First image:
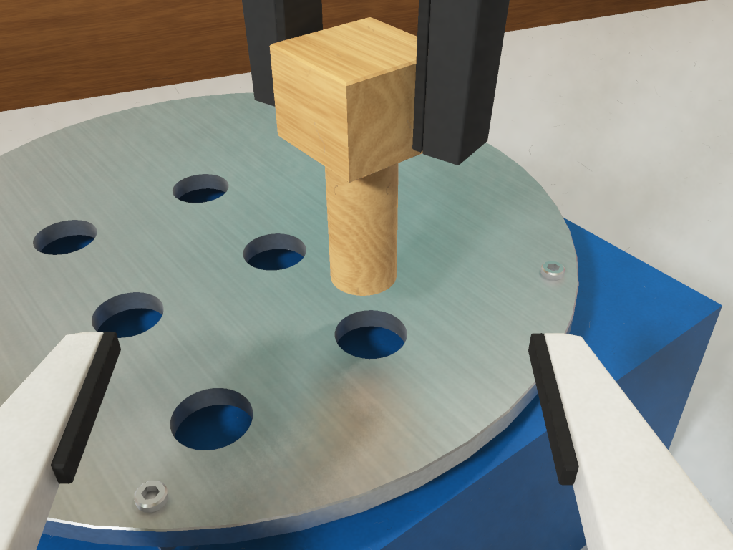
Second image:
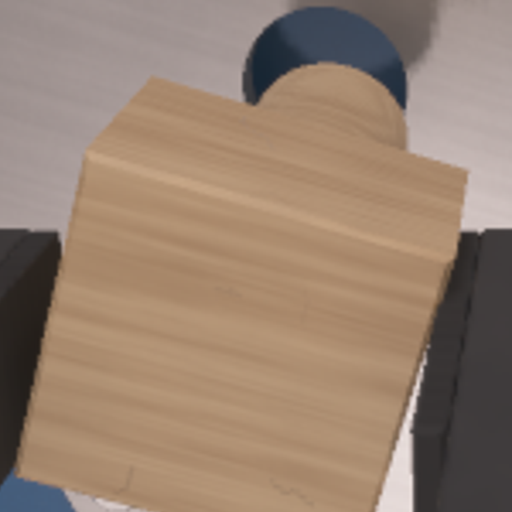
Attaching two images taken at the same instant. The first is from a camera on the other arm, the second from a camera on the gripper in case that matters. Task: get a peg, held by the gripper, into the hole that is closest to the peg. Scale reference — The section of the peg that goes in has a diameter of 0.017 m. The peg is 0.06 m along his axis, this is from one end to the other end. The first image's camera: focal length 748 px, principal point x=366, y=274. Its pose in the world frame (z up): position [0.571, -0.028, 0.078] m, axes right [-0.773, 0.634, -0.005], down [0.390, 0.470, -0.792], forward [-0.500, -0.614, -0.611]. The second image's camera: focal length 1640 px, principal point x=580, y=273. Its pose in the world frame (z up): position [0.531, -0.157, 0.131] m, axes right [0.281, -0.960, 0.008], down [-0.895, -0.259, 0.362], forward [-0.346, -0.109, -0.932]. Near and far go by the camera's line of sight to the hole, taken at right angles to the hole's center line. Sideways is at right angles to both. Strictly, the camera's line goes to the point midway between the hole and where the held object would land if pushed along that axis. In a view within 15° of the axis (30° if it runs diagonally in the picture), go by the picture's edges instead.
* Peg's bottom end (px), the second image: x=330, y=140
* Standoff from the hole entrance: 0.018 m
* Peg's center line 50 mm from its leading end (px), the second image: x=250, y=320
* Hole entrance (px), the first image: x=370, y=333
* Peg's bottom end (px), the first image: x=363, y=274
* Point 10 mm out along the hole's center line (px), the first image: x=370, y=305
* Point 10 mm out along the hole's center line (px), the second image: x=312, y=110

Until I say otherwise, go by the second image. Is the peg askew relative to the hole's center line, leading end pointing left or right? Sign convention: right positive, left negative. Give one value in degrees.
0

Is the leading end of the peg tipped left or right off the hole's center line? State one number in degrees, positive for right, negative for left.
0
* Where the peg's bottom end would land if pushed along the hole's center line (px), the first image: x=364, y=327
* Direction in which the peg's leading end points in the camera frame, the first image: [0.01, 0.79, 0.61]

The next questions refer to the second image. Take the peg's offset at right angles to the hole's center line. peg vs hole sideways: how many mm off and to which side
3 mm, right

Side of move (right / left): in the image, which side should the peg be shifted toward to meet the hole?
Left
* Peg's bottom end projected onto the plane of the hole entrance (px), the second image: x=350, y=96
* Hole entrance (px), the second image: x=325, y=87
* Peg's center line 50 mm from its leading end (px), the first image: x=360, y=91
